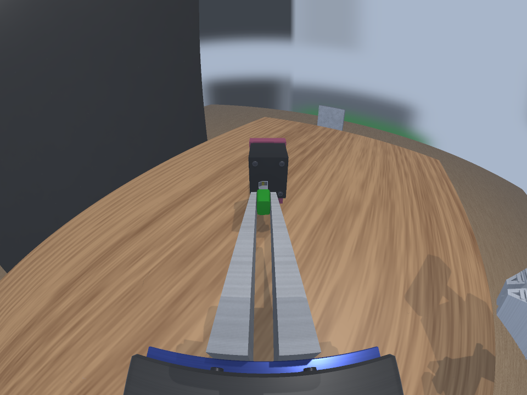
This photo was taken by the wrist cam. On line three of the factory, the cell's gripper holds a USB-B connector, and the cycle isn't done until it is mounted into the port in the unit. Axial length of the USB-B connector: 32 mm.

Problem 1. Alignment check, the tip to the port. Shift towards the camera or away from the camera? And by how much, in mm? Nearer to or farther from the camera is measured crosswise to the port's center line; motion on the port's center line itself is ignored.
0.0 mm
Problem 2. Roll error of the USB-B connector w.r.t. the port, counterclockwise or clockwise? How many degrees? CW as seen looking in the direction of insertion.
Unclear from this view: probably between 27° clockwise and 4° counterclockwise. I'd look again from closer, or from another side.
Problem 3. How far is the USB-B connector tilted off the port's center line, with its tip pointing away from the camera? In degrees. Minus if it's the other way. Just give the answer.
7
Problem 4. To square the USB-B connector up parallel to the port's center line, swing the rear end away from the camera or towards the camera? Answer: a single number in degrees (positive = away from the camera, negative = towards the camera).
7
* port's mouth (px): (263, 185)
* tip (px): (263, 189)
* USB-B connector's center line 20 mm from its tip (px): (263, 200)
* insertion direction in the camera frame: [0.00, -0.58, 0.81]
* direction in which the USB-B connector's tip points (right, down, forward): [-0.01, -0.47, 0.88]
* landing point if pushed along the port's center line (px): (263, 185)
